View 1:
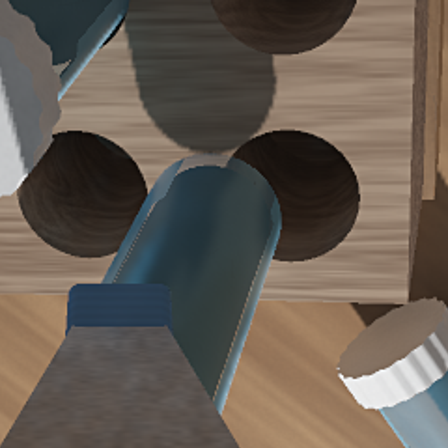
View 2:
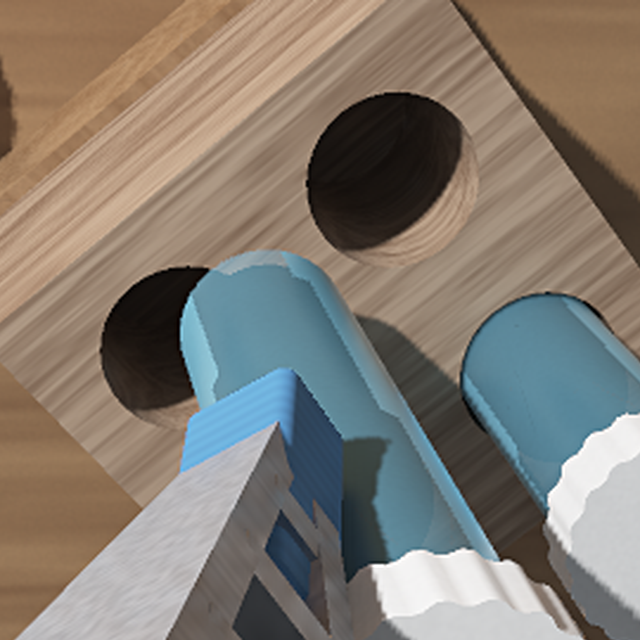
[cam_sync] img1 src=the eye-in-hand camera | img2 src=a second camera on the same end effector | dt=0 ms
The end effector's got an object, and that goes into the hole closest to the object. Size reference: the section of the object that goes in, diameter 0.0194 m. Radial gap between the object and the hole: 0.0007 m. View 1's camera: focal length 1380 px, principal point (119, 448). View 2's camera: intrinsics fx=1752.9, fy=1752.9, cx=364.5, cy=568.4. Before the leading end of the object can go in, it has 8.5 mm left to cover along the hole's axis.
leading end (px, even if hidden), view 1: (214, 215)
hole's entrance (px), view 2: (187, 350)
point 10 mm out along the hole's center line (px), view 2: (197, 379)
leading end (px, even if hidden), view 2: (263, 329)
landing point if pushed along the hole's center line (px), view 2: (253, 305)
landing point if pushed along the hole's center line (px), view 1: (224, 191)
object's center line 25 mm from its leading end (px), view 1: (180, 295)
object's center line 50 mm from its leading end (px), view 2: (345, 512)
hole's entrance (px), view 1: (288, 197)
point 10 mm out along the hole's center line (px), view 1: (279, 226)

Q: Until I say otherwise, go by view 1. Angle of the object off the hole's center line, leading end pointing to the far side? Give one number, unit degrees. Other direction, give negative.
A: 0
